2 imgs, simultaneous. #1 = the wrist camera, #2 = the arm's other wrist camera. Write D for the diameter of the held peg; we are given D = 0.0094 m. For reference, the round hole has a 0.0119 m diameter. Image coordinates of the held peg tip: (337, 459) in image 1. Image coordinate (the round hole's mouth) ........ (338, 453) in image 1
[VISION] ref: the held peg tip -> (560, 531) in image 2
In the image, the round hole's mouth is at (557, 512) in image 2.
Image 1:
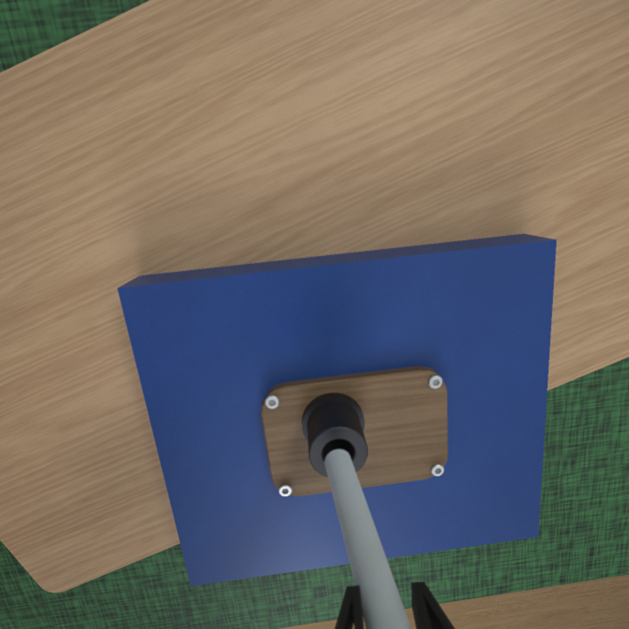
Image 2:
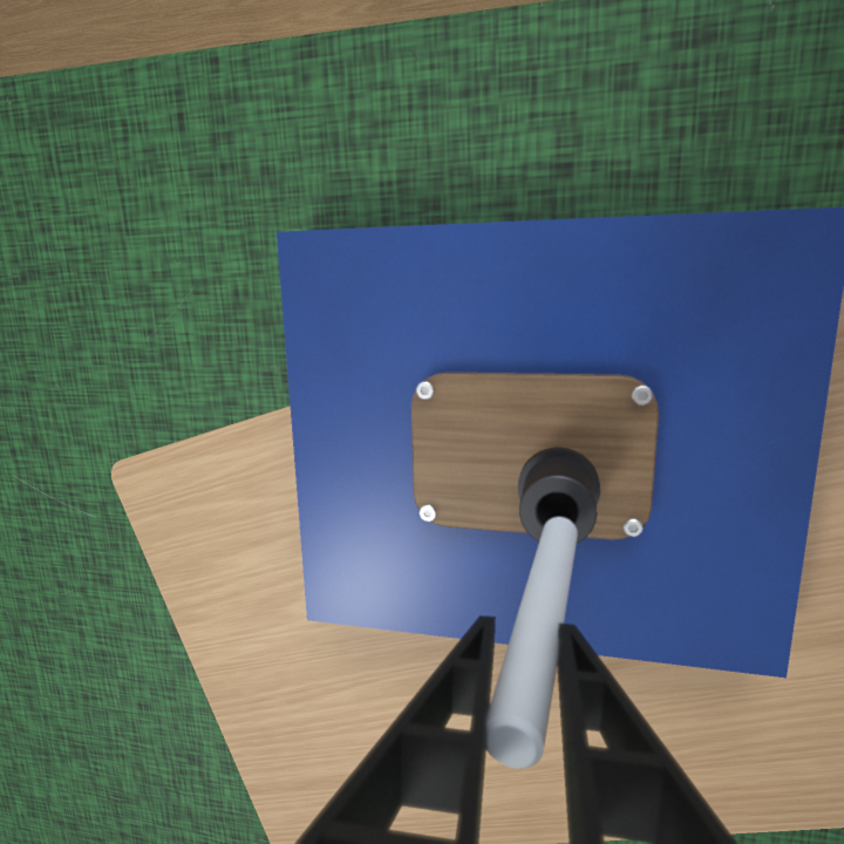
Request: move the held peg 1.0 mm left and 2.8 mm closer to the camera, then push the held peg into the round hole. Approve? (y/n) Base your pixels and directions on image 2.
No. Tilt the held peg's tail end 5 deg right, pivoting on its tip. Then make that move, and guide it straight in.
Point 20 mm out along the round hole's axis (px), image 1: (345, 490)
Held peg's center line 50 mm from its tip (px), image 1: (374, 583)
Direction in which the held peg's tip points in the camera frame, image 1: [-0.15, -0.28, 0.95]
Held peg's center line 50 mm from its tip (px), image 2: (537, 632)
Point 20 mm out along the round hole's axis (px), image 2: (556, 542)
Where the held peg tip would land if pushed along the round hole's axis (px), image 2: (560, 521)
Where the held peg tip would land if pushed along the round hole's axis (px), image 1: (335, 447)
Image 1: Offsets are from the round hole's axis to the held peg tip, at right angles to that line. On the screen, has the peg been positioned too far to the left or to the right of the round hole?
It has been positioned too far to the left.
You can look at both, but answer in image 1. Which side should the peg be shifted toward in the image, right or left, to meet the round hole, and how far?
Right, 0.9 mm
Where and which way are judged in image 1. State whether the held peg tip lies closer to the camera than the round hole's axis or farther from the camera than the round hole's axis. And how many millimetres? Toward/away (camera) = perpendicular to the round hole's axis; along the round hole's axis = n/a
Closer, 2.8 mm
